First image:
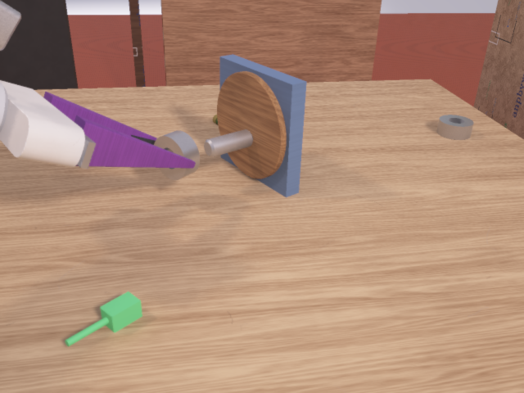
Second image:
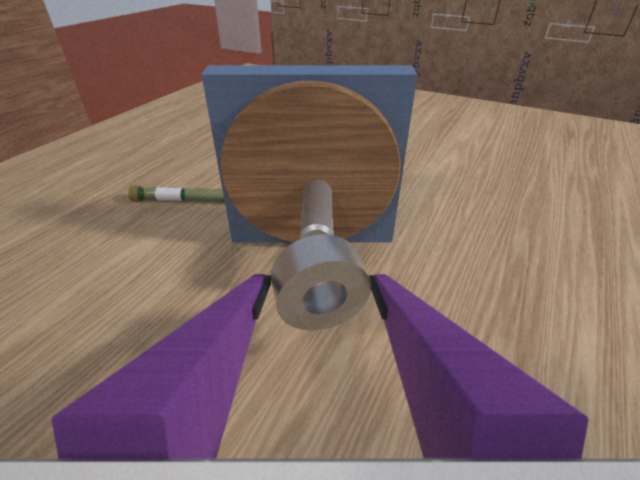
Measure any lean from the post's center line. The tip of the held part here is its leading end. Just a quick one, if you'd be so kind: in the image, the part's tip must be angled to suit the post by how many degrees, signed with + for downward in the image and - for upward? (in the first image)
+6°

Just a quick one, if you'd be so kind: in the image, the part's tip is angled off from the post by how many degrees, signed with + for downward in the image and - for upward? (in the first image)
-6°

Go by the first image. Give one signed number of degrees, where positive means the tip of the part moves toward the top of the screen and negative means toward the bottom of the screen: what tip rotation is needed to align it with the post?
-6

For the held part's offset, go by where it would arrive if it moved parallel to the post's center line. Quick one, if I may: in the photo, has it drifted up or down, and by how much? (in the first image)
Up, 3 mm

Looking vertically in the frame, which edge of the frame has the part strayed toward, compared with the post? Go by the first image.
The top edge

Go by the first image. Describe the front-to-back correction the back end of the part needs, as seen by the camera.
Leaning away from the camera

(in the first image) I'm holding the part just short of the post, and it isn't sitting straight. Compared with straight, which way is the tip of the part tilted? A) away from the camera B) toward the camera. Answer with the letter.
A

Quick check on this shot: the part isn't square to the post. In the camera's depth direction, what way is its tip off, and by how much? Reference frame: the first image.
Away from the camera, 12°

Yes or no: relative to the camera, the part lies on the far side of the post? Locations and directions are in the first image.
No
